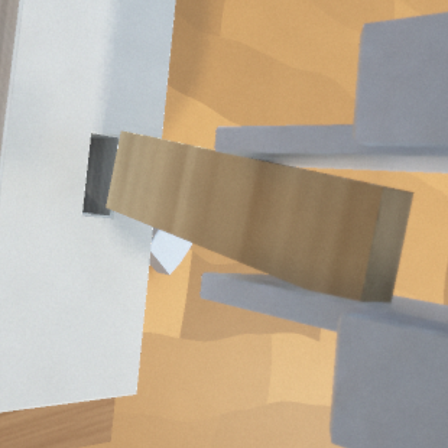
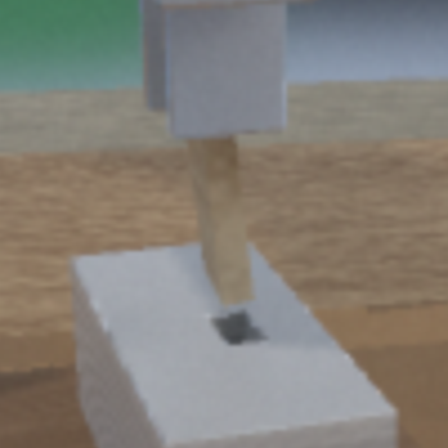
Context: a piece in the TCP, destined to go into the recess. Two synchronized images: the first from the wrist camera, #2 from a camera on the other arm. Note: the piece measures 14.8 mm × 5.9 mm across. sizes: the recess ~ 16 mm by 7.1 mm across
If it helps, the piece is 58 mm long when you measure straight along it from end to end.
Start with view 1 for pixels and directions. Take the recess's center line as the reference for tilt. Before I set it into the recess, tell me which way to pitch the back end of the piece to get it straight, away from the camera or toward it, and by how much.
Away from the camera by 7°
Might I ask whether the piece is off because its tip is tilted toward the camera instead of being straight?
No
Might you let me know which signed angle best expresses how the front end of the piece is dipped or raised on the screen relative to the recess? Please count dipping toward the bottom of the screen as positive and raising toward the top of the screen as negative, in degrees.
-8°
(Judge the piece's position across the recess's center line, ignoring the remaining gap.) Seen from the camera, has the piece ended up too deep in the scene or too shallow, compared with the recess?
Too shallow
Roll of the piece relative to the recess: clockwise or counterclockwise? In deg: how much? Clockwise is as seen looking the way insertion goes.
0°
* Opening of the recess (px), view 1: (102, 175)
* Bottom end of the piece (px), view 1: (125, 171)
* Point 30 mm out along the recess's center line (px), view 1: (214, 182)
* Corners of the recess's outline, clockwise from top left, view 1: (92, 133), (119, 137), (111, 216), (83, 213)
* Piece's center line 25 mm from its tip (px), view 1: (209, 196)
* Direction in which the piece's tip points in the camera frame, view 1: [-0.51, -0.12, 0.85]
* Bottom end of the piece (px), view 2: (228, 285)
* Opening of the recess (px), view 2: (235, 327)
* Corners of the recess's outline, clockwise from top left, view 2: (207, 314), (243, 310), (265, 339), (227, 344)
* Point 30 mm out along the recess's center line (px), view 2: (230, 171)
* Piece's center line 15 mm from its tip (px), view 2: (219, 213)
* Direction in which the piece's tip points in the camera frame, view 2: [0.08, 0.84, 0.53]
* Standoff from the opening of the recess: 0.0080 m
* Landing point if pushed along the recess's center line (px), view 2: (230, 325)
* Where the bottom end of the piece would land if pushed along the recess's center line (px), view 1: (99, 169)
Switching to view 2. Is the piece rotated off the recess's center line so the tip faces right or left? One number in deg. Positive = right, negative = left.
+5
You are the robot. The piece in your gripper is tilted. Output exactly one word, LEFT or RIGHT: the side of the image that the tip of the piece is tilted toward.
RIGHT
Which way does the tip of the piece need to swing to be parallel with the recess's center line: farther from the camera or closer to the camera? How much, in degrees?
9° closer
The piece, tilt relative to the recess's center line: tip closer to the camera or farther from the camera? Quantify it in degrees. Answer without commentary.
9° farther
